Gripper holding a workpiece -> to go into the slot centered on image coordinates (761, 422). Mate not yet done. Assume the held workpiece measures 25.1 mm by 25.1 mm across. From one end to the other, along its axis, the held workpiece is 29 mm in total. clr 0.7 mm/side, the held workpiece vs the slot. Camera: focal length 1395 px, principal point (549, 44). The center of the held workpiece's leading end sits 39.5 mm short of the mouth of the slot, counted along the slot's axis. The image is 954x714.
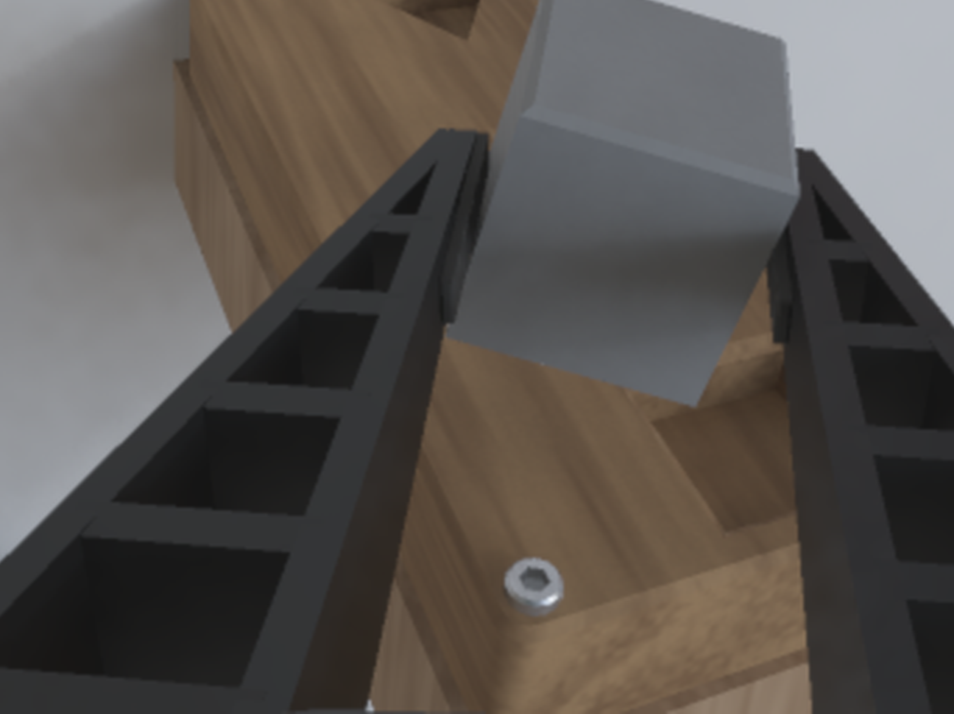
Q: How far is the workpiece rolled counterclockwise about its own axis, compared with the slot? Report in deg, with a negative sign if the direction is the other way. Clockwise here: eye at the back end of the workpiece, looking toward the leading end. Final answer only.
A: -30

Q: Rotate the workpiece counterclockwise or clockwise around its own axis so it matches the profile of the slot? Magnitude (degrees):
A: counterclockwise, 30°

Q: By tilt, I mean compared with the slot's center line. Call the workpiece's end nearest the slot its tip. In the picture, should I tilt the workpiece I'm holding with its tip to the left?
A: No

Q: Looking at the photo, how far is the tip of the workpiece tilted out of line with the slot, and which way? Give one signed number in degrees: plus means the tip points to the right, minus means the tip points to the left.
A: -10°

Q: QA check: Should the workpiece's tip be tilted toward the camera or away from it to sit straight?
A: The tip should be tilted 2° toward the camera.

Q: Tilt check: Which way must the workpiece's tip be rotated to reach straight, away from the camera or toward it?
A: The tip must be rotated 2° toward the camera.

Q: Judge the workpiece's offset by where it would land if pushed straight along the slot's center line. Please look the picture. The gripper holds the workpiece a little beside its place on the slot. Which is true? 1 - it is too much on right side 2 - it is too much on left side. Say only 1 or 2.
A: 2

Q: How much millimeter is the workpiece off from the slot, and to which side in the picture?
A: 24.0 mm to the left

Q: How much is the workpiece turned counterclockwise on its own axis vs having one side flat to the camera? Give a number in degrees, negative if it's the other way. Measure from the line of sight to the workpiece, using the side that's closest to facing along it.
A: 10

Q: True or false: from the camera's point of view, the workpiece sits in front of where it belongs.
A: True

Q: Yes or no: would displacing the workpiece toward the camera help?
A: No

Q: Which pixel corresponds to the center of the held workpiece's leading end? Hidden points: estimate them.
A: (578, 290)

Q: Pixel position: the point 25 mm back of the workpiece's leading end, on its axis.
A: (654, 102)

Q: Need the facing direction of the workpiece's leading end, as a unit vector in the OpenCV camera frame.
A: [-0.27, 0.80, 0.53]

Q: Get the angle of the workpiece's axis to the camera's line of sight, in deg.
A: 49°

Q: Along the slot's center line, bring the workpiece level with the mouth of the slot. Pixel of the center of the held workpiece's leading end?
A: (534, 553)

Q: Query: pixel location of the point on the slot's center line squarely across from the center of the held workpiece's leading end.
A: (824, 181)
